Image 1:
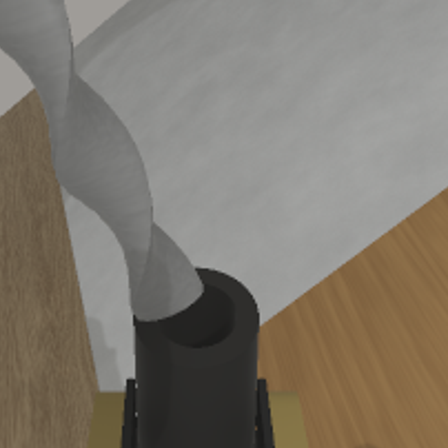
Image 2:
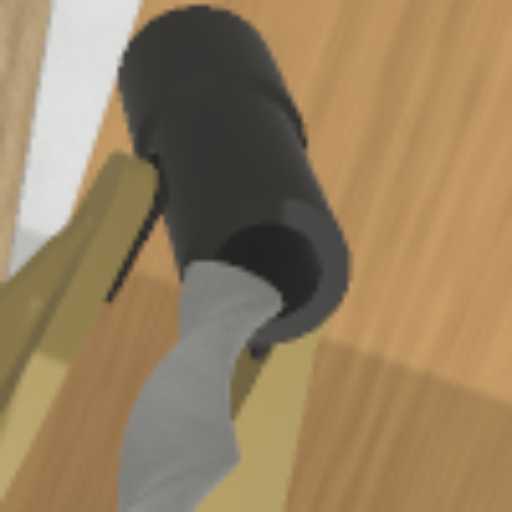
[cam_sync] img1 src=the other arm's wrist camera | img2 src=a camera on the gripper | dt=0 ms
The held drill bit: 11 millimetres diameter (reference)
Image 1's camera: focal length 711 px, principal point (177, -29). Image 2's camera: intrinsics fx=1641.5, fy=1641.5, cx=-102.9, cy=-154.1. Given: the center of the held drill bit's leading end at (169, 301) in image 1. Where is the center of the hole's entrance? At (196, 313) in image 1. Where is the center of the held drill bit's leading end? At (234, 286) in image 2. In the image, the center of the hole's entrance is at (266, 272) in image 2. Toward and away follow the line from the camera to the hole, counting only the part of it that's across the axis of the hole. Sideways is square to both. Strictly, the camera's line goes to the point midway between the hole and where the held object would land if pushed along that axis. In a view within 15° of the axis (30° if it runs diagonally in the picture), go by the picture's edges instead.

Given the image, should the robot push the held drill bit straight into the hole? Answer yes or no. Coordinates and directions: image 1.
No. Swing the held drill bit's tail end 18.0° right and 8.7° to the far side, pivoting on its leading end. Shift the held drill bit 4.0 mm right and 1.3 mm to the far side. Then slide it straight in.
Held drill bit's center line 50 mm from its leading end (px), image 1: (31, 35)
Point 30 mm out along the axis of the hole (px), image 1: (196, 144)
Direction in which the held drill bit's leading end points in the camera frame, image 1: [0.32, 0.83, 0.45]
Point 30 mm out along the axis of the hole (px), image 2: (327, 442)
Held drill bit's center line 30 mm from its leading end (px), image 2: (179, 453)
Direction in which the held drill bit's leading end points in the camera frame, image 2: [0.36, -0.29, 0.89]
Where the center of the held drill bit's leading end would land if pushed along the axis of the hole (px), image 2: (229, 268)
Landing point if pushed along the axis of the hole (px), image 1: (169, 320)
